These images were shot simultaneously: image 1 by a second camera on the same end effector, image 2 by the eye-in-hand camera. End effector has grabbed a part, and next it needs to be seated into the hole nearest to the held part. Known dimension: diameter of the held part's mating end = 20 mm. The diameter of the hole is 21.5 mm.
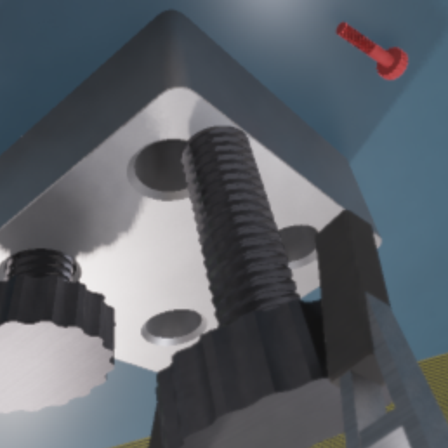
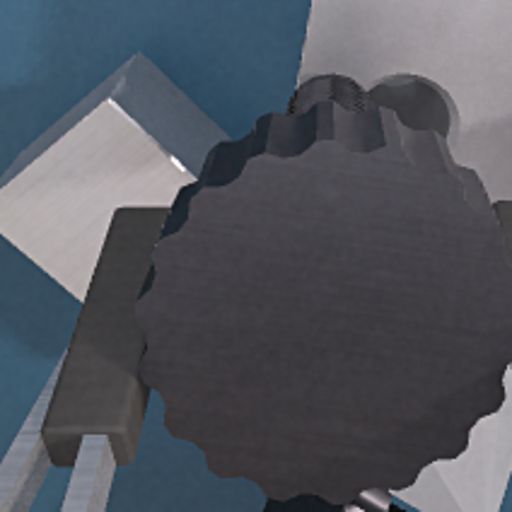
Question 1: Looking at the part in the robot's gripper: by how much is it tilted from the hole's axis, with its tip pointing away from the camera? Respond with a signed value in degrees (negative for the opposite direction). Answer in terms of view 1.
-7.3

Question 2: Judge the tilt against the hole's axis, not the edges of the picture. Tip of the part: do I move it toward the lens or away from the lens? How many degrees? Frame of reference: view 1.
Away from the lens, 7.3°

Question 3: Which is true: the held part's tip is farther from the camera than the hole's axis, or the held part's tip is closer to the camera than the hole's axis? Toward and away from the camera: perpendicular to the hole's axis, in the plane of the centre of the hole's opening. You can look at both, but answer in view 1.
closer

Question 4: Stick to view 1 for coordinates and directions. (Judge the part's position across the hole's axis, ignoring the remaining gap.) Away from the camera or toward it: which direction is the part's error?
Toward the camera.

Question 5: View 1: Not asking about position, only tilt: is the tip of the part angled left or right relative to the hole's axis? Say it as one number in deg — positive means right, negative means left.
-5.0

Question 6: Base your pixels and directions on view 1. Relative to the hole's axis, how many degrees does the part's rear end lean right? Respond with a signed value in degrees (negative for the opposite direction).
+5.0
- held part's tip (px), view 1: [215, 147]
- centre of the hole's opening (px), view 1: [172, 171]
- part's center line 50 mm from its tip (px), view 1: [260, 315]
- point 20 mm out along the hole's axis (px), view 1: [175, 223]
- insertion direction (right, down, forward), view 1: [-0.21, -0.61, 0.76]
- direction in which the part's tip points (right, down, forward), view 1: [-0.29, -0.69, 0.66]
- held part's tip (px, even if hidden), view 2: [331, 116]
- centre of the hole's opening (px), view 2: [402, 127]
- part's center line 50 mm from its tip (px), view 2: [332, 234]
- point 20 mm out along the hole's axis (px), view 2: [407, 179]
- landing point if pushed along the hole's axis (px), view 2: [331, 111]
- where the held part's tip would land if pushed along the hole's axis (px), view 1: [214, 141]

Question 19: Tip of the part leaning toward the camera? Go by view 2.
No

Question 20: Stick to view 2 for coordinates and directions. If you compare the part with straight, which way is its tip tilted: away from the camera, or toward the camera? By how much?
Away from the camera, 8.5 degrees
